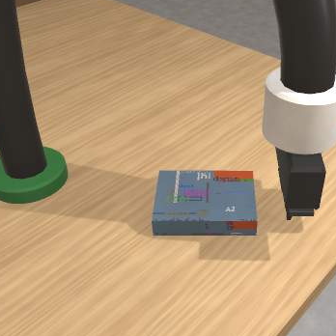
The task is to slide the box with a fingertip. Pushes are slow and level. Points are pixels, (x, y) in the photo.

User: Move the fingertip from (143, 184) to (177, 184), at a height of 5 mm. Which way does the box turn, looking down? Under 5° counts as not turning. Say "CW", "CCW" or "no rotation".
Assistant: CW
